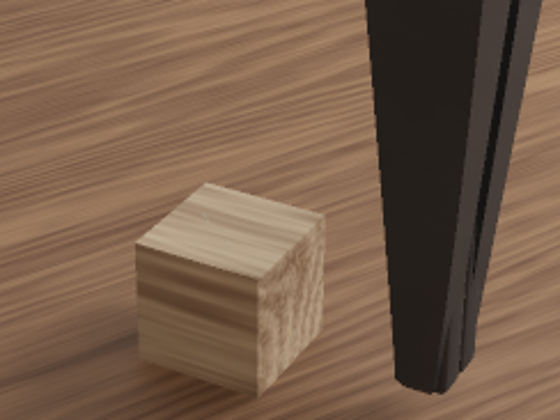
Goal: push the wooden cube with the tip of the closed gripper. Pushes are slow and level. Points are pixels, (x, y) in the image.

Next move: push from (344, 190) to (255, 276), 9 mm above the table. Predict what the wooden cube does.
It slides along with almost no turn.
